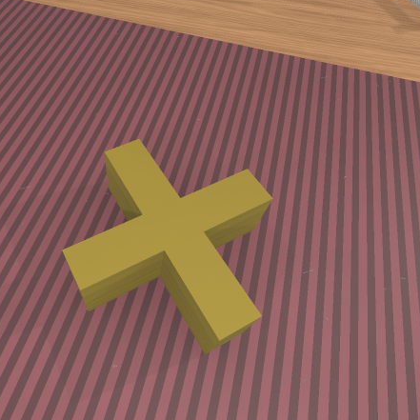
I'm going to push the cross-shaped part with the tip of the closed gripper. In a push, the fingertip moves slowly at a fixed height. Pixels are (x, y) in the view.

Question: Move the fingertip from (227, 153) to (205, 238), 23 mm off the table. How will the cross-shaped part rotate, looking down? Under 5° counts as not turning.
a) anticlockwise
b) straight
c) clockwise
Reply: c
